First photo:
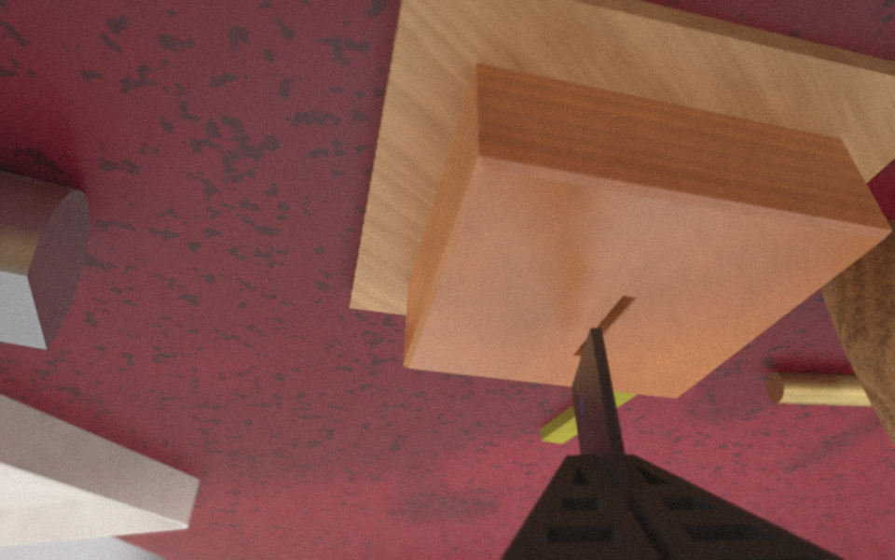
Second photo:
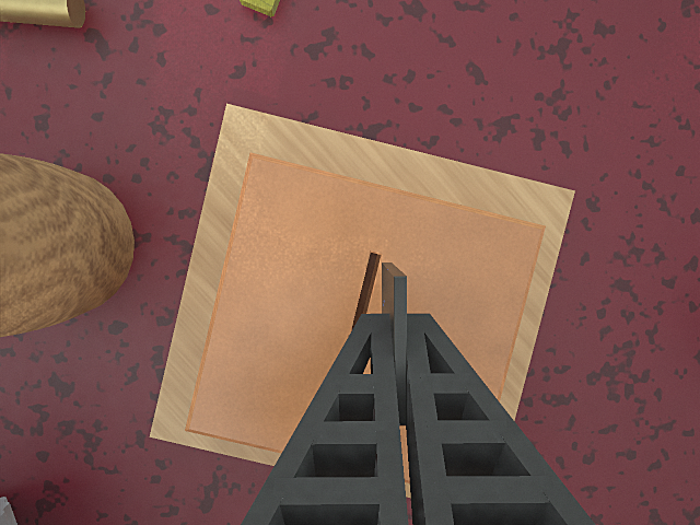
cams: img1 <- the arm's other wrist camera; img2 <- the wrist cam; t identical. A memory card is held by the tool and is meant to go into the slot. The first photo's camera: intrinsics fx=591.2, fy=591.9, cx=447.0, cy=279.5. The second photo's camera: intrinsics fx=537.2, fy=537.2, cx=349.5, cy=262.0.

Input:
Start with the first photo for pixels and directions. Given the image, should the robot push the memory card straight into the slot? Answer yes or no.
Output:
No. Roll the memory card 14° clockwise, as seen from its rear end. Move the memory card 4.2 mm right and 2.9 mm away from the camera. Then push it straight in.
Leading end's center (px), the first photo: (585, 359)
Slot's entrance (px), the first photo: (602, 329)
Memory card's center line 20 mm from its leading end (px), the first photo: (601, 459)
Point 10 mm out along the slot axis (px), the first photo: (609, 373)
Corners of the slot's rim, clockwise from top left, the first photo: (623, 296), (636, 298), (583, 357), (573, 356)
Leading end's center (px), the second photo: (386, 317)
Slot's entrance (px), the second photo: (363, 304)
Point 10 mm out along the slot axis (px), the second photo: (365, 310)
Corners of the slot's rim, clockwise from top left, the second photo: (370, 252), (381, 254), (356, 356), (345, 354)
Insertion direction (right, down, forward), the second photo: [-0.01, -0.05, 1.00]
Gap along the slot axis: 7.8 mm
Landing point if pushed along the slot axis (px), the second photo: (383, 312)
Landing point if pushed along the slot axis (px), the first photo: (580, 325)
